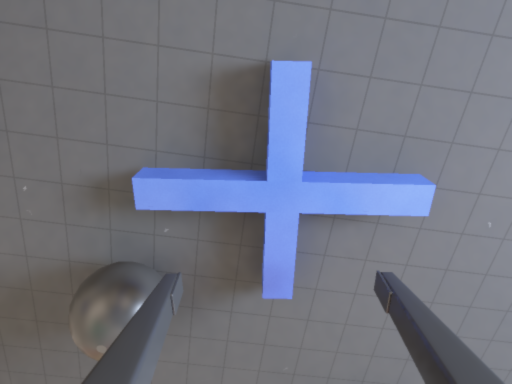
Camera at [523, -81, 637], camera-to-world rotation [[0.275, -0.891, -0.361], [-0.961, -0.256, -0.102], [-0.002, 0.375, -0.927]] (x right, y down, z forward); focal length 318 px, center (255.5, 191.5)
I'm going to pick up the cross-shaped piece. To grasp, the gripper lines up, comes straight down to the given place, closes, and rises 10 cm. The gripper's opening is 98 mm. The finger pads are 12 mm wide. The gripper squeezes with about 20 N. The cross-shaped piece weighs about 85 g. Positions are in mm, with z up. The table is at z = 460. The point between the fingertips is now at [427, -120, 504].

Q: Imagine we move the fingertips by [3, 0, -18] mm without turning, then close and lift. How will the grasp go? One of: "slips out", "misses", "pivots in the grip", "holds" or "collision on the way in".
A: misses

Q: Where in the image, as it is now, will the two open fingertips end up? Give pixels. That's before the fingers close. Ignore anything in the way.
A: [190, 256] and [366, 255]

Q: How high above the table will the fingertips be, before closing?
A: 27 mm

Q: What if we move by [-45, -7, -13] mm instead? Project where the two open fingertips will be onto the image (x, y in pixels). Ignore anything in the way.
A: [184, 329] and [347, 328]

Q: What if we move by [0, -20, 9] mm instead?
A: [218, 303] and [419, 301]

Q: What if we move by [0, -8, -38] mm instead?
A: [208, 246] and [366, 244]

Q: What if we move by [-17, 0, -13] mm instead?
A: [181, 290] and [354, 289]

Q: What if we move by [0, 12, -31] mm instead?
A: [173, 243] and [338, 242]

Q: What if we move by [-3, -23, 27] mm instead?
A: [218, 338] and [440, 336]

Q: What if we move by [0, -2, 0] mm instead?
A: [185, 282] and [378, 280]
